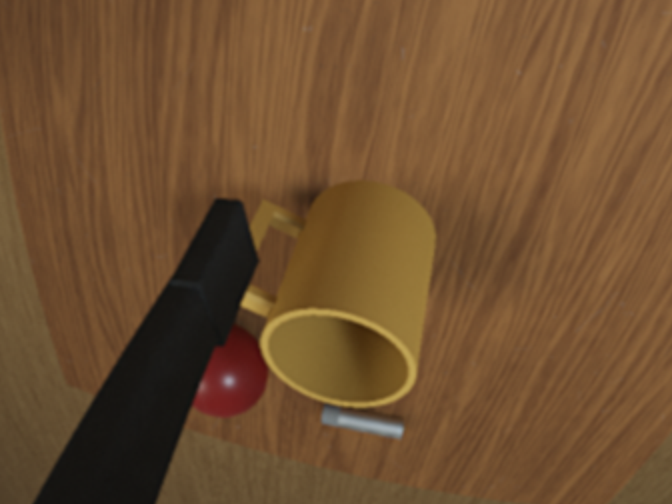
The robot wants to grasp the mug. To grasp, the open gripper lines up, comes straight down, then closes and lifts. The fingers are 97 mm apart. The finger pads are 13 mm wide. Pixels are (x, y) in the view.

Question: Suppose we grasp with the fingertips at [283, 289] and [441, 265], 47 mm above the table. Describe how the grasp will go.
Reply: It's held firmly, and lifts cleanly.
